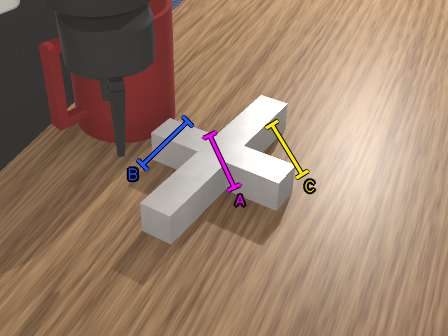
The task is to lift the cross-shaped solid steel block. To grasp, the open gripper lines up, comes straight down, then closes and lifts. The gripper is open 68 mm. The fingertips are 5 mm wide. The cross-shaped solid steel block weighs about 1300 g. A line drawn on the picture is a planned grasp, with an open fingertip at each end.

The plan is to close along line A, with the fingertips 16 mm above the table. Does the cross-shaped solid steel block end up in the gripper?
Yes
